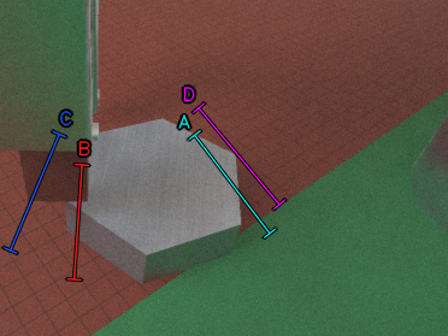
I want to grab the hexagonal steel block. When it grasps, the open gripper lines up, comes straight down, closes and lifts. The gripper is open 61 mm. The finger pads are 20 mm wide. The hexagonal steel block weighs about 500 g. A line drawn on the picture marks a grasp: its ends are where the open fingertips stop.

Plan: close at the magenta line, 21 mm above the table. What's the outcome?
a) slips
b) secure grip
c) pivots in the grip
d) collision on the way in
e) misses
e
